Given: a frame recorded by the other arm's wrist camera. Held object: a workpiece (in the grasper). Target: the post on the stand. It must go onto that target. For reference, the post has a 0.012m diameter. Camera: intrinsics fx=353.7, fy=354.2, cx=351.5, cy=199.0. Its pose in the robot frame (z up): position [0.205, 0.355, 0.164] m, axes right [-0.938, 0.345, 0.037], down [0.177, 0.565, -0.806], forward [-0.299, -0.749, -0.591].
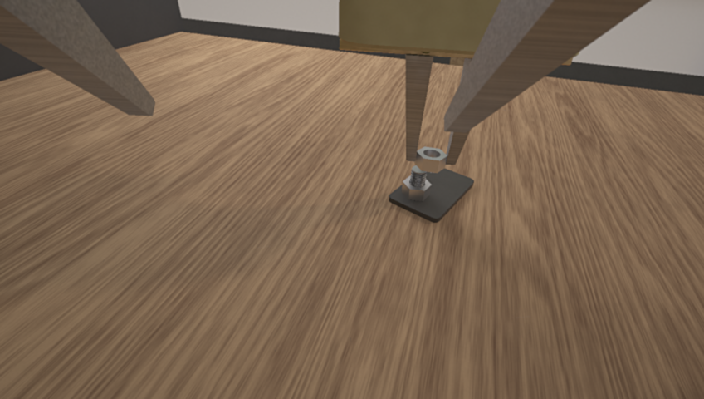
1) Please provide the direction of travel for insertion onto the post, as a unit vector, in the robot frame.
[0.00, 0.00, -1.00]

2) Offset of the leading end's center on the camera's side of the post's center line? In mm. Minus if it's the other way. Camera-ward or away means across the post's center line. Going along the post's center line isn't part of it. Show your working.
Leading end at [429, 165], post at [419, 169]
Gap along the axis ≈ 5.5 mm
Pushed straight on, it lands at [428, 172]
Its miss has a component of 1.9 px nearer to the camera
Scale that way ≈ 0.68 px/mm
Offset = 1.9 / 0.68 = 2.8 mm
Answer: +2.8

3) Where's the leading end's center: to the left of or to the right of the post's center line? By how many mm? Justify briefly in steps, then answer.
Leading end at [429, 165], post at [419, 169]
Gap along the axis ≈ 5.5 mm
Pushed straight on, it lands at [428, 172]
Its miss has a component of 8.9 px to the right
Scale that way ≈ 1.36 px/mm
Offset = 8.9 / 1.36 = 6.5 mm
Answer: Right, 6.5 mm

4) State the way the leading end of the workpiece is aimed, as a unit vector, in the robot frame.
[0.03, 0.02, -1.00]

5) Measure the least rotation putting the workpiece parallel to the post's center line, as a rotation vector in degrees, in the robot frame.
[-1, 2, 0]

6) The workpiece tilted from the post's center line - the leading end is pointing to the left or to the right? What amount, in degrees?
Left, 1 deg

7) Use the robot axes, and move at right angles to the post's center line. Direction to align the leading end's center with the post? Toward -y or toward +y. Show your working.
Move to the right ≈ -6.6 mm, along [-0.82, 0.57, 0.00]
Move further from the camera ≈ 2.7 mm, along [-0.57, -0.82, 0.00]
y: -6.6 × 0.57 + 2.7 × -0.82 = -6.0 mm
Answer: -y

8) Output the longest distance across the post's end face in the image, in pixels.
15 px

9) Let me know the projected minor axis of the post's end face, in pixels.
8 px

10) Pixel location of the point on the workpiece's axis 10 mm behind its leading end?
[431, 153]

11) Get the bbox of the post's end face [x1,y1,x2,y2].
[412, 165, 427, 173]

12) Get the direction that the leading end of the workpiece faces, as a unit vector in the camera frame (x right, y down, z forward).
[-0.06, 0.82, 0.57]

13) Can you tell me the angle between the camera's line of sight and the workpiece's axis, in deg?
63 deg

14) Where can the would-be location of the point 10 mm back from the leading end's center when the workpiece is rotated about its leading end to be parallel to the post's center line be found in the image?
[431, 153]

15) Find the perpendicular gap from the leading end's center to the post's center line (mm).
7.1 mm
